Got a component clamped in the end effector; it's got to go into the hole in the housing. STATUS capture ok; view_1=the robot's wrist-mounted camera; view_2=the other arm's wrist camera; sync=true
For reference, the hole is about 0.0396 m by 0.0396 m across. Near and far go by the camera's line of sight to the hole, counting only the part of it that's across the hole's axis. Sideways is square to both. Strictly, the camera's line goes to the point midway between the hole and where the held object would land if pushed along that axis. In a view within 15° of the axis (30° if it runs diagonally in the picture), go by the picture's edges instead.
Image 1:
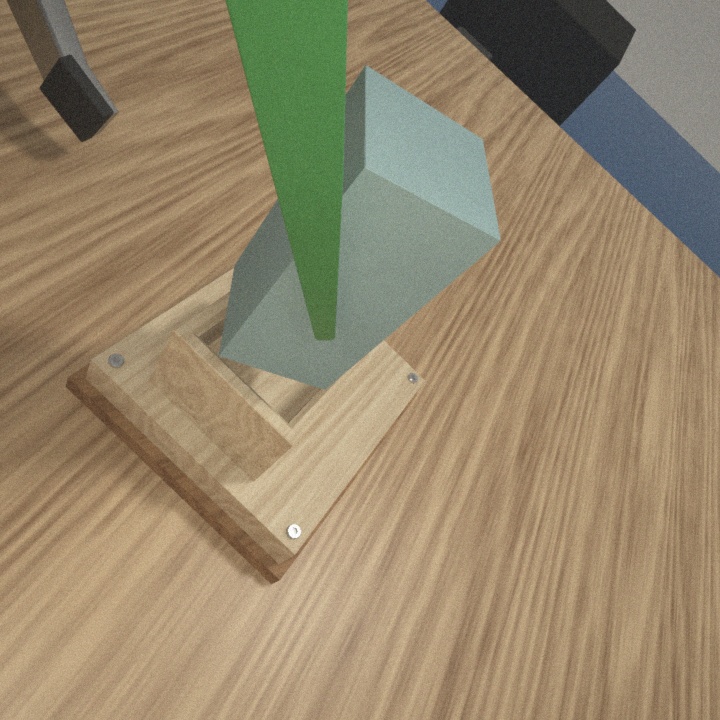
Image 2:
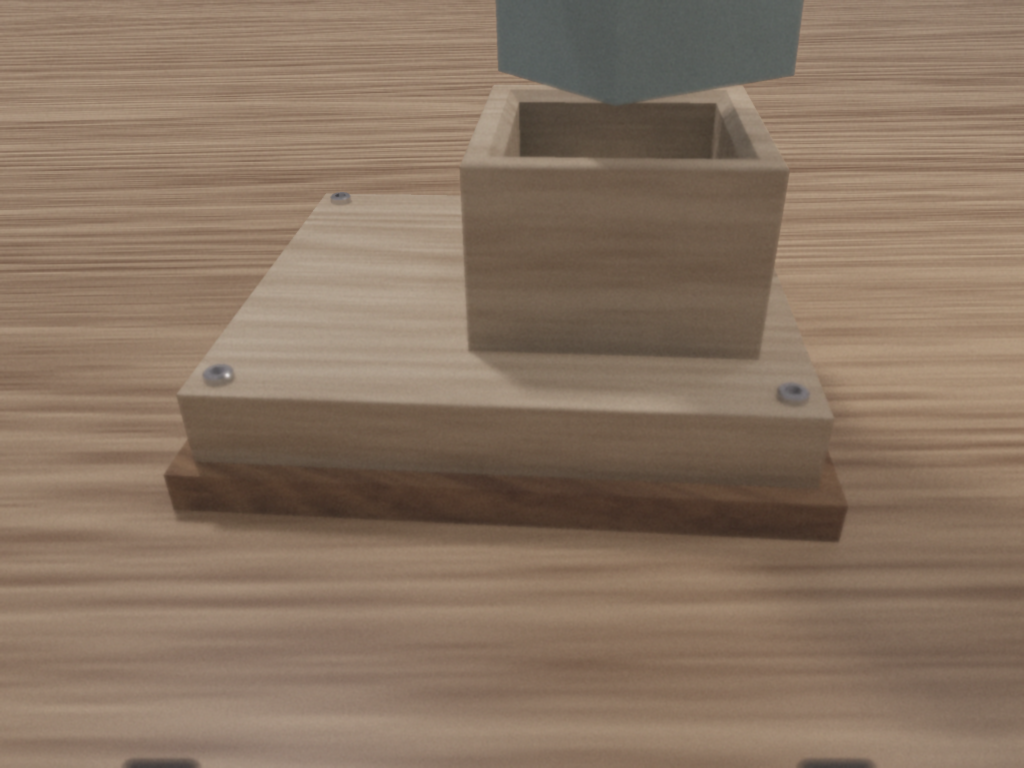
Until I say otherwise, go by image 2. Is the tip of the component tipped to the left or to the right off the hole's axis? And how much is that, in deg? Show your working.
Tip at (639,73)
10 mm back along its center line: (642,10)
If it were straight, that would be at (643,11)
The difference has a component of 1.3 px to the left
At about 6.09 px/mm, that's 1.3 / 6.09 = 0.2 mm
Its top leans asin(0.2 / 10) = 1° that way, so its tip points to the right
Final answer: 1° right

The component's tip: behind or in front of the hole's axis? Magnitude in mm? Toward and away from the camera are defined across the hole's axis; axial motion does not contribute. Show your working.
Image 2: tip at (639,73), hole at (618,120)
Image 1: tip at (279,327), hole at (282,345)
Let g be the gap along the axis, d the offset away from image 2's camera, and s the offset to the right in image 2
s ≈ 3.2 mm
In image 2 it looks 7.7 mm out along the axis: 0.96 g + 0.27 d = 7.7
In image 1 it looks -4.5 mm across the axis (right is positive): 0.98 d - 0.19 s = -4.5
Solving: g = 9.1 mm, d = -4.0 mm
Final answer: 4.0 mm in front

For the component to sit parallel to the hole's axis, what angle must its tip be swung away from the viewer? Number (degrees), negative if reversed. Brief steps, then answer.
If it were straight, the component would be seen about 77° from end-on
It's seen about 80° from end-on
Its top leans 80 - 77 = 3° away from the viewer, so its tip points toward the viewer
Final answer: +3

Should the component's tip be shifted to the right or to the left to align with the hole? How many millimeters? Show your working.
Tip at (639,73), hole at (618,120)
Gap along the axis ≈ 9.1 mm
Pushed straight in, it lands at (636,126)
Its miss has a component of 17.8 px to the right
Scale that way ≈ 5.61 px/mm
Offset = 17.8 / 5.61 = 3.2 mm
Final answer: 3.2 mm left

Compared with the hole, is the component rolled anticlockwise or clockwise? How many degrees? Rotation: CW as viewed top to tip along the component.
34° anticlockwise
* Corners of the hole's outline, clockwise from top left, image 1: (200,333), (275,279), (353,355), (290,420)
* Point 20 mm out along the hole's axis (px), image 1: (307,313)
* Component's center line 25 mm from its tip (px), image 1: (316,284)
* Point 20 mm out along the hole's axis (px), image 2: (625,1)
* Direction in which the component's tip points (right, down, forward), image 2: [0.04, 0.87, 0.50]
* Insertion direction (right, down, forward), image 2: [0.02, 0.84, 0.54]
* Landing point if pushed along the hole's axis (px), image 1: (268,341)
